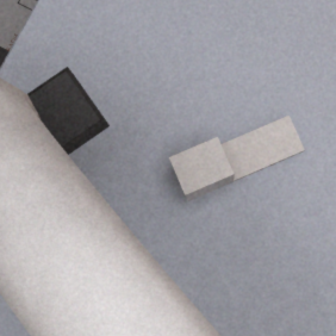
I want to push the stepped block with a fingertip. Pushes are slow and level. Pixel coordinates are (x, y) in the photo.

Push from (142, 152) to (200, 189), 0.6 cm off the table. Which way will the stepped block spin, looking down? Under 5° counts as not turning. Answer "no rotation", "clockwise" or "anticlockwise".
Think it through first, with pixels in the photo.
In the photo, it goes mostly right.
The center of mass is at (216, 165).
The push's line passes below the center of mass.
Pushing right, below the center of mass, turns it counterclockwise.
Answer: anticlockwise
